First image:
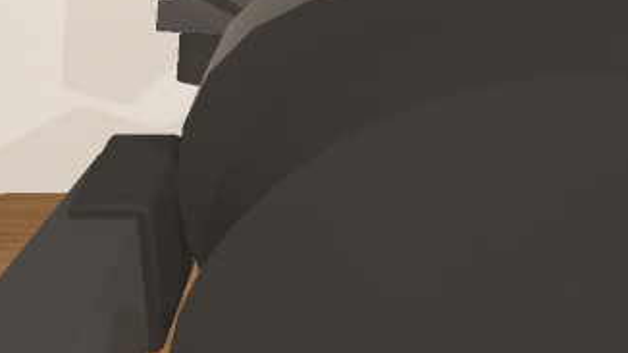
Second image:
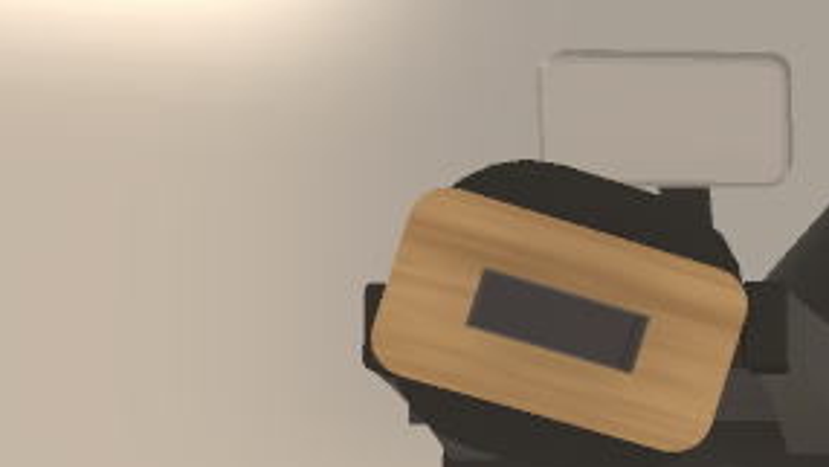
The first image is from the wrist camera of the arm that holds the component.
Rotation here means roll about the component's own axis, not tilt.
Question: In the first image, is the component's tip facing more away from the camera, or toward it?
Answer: away
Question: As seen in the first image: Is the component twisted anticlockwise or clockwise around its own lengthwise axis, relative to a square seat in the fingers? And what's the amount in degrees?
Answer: anticlockwise, 18 degrees
